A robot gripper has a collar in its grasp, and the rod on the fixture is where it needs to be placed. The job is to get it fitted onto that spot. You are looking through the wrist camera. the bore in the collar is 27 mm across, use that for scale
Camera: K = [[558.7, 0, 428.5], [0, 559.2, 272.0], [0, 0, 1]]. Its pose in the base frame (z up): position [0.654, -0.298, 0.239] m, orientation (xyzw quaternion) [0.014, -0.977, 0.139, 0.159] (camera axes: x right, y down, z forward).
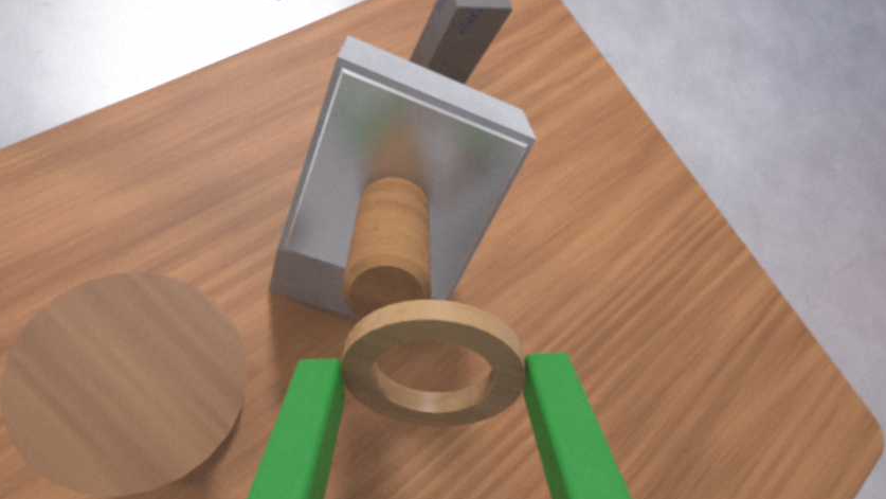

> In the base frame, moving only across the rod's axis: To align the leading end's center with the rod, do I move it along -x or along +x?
+x

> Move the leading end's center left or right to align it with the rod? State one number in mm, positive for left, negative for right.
11.4

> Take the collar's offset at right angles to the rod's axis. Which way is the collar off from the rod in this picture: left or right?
right

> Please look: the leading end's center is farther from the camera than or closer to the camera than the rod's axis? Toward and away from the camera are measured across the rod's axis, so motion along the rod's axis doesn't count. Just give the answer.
farther

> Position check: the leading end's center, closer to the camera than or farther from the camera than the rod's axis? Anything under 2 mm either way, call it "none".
farther
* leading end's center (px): [433, 358]

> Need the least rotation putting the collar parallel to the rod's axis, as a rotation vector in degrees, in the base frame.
[11, -3, 0]

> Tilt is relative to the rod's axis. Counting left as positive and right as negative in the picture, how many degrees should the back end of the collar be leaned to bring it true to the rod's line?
-3°

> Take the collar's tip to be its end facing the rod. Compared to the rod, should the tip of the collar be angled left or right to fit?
Left.
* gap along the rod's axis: 15.2 mm
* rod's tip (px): [386, 296]
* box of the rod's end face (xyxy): [349, 265, 423, 325]
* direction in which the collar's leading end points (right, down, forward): [0.06, -0.70, 0.71]
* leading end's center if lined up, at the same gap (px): [383, 337]
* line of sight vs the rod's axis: 37°

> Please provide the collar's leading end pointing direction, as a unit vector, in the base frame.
[-0.22, -0.87, -0.44]
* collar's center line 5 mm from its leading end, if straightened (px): [434, 374]

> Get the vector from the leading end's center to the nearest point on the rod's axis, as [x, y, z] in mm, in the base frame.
[12.0, -4.1, 1.2]

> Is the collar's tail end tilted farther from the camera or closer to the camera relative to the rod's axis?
farther
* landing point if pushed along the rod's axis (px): [432, 316]
